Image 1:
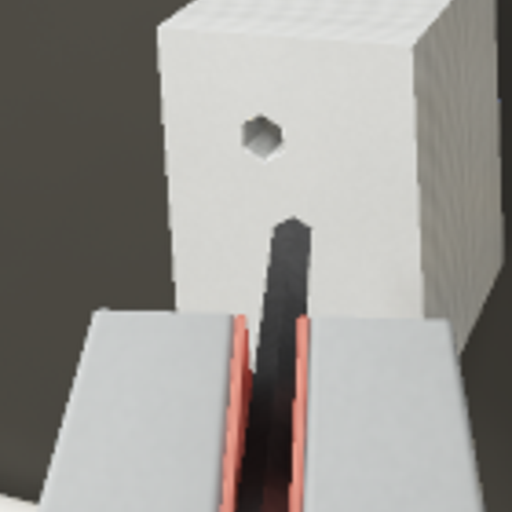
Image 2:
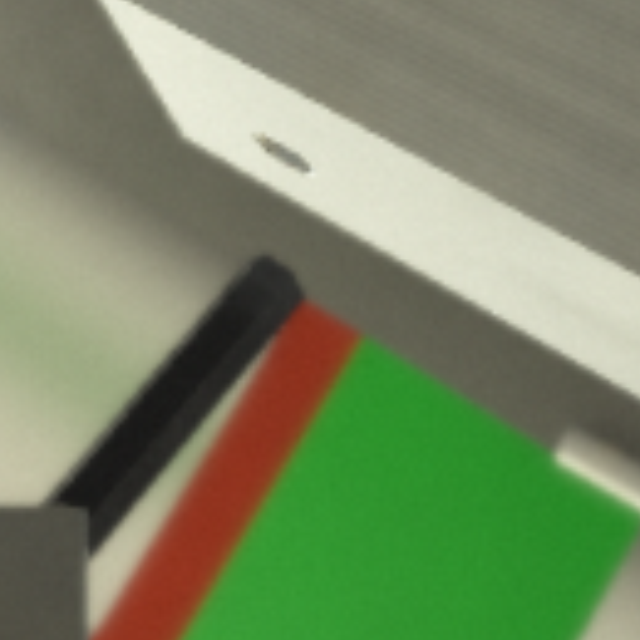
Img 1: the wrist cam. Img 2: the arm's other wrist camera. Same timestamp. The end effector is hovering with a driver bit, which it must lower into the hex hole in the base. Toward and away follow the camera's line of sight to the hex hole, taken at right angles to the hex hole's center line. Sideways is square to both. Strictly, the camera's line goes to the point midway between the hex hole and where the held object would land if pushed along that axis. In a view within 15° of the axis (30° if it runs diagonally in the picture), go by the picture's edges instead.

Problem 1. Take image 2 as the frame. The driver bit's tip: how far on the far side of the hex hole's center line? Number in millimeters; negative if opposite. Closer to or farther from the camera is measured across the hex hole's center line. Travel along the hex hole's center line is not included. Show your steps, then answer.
Image 2: tip at (279, 275), hex hole at (284, 155)
Image 1: tip at (292, 236), hex hole at (262, 138)
Let g be the gap along the axis, d the offset away from image 2's camera, and s the offset to the right in image 2
s ≈ 3.3 mm
In image 2 it looks 5.7 mm out along the axis: 0.98 g + 0.21 d = 5.7
In image 1 it looks 7.6 mm across the axis (right is positive): -0.9 d + 0.43 s = 7.6
Solving: g = 7.3 mm, d = -6.9 mm
Answer: -6.9
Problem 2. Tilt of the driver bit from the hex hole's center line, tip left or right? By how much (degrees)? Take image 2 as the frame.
Right, 7 deg
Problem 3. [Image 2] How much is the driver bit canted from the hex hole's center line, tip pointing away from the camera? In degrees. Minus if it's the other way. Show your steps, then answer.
If it were straight, the driver bit would be seen about 81° from end-on
It's seen about 64° from end-on
Its back end leans 81 - 64 = 17° towards the camera, so its tip points away from the camera
Answer: 17
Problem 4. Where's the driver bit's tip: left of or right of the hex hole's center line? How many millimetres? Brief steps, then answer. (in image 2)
Tip at (279, 275), hex hole at (284, 155)
Gap along the axis ≈ 7.2 mm
Pushed straight in, it lands at (347, 166)
Its miss has a component of 58.8 px right
Scale that way ≈ 17.86 px/mm
Offset = 58.8 / 17.86 = 3.3 mm
Answer: Right, 3.3 mm
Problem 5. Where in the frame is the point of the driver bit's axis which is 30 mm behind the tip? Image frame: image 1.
(271, 443)
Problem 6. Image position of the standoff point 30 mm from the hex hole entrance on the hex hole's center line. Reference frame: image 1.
(101, 304)
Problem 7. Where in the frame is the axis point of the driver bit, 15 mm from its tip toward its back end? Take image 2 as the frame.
(108, 480)
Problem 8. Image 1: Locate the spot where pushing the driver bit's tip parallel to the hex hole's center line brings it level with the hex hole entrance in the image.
(321, 199)
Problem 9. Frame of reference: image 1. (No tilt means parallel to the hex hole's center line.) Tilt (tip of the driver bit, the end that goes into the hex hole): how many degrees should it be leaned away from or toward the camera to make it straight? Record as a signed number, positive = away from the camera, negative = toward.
-14°
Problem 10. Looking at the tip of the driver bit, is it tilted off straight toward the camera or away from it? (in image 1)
Away
